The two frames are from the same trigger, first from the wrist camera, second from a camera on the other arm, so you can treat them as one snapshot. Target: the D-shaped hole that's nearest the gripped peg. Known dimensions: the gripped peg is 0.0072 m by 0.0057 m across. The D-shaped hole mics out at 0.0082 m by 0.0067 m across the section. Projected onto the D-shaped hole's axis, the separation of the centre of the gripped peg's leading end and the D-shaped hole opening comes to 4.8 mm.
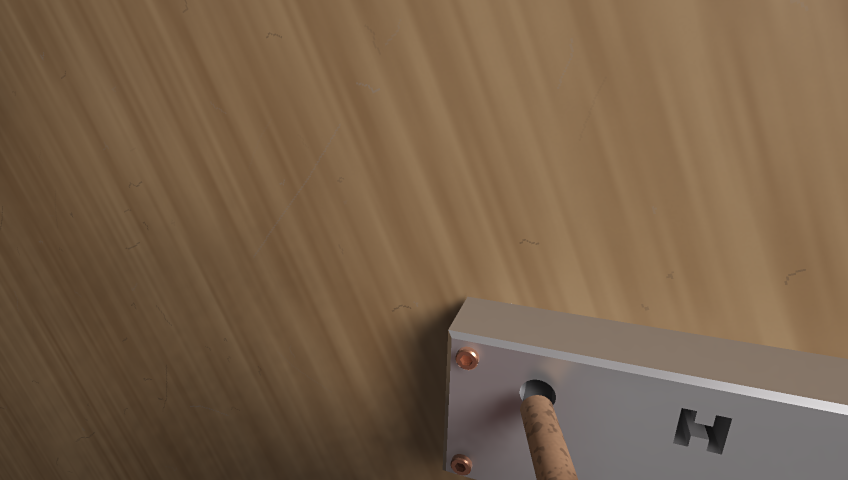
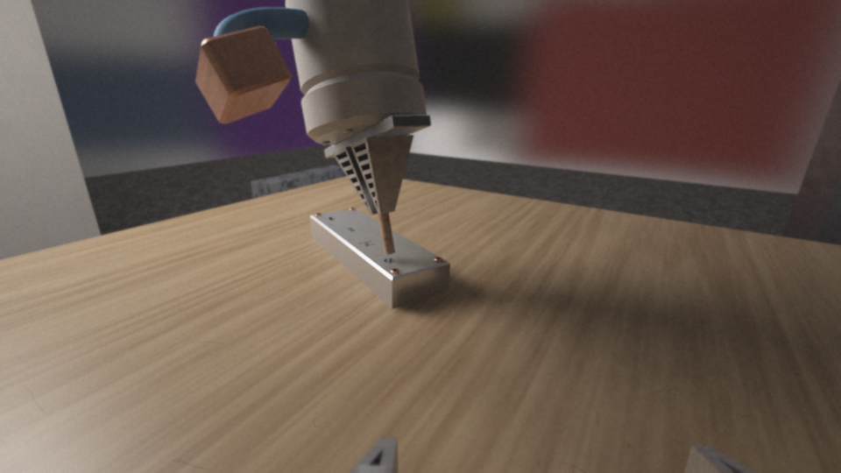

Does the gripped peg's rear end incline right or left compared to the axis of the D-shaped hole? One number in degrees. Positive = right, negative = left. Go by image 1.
16.8
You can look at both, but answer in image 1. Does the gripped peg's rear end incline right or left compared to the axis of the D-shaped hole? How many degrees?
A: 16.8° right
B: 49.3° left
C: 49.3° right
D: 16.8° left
A
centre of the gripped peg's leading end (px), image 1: (536,408)
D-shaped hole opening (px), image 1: (537,395)
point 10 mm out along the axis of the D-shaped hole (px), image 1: (532,423)
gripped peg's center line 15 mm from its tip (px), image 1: (551,460)
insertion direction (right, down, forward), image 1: [0.33, -0.30, 0.90]
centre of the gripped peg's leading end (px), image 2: (390,253)
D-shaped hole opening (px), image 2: (390,260)
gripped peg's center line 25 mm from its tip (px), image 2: (383,214)
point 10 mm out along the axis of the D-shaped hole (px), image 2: (390,245)
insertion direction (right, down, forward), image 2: [-0.01, 0.94, 0.35]
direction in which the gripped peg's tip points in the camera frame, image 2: [0.15, 0.98, 0.12]
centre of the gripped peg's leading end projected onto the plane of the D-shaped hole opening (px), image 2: (390,260)
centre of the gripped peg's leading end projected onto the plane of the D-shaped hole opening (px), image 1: (538,395)
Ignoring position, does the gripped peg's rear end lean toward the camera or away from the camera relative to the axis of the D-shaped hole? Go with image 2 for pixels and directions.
away
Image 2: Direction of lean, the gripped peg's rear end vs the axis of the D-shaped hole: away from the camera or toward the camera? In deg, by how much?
away, 14.7°
